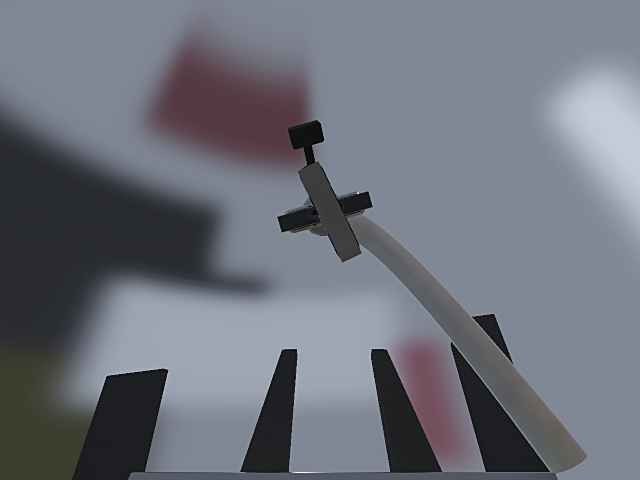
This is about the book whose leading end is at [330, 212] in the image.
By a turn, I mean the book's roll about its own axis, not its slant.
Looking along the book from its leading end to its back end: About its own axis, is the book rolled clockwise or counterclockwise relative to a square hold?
Counterclockwise

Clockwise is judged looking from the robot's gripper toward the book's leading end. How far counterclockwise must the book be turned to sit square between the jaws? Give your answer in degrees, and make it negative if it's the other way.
+11

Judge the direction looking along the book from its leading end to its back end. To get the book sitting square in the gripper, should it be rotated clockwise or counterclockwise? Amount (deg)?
Clockwise, 11 degrees

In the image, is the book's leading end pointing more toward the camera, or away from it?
Toward

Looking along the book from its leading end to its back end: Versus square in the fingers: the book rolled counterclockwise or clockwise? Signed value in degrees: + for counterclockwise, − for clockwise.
+11
